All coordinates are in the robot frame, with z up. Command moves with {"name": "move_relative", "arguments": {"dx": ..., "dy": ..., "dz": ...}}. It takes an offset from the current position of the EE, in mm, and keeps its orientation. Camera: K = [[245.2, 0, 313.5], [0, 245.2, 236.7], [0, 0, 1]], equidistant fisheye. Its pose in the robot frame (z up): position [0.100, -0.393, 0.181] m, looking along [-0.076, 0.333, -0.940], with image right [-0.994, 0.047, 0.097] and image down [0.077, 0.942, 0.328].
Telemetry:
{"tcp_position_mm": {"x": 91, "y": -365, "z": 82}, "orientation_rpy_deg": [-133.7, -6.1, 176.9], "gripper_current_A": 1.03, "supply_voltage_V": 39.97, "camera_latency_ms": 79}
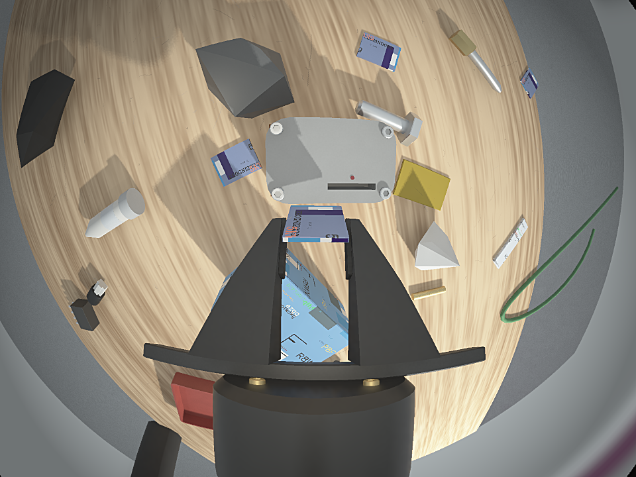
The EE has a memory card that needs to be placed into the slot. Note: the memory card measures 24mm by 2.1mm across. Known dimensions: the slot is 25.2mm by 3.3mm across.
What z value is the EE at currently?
82 mm
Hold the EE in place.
{"name": "move_relative", "arguments": {"dx": 0, "dy": 0, "dz": 0}}
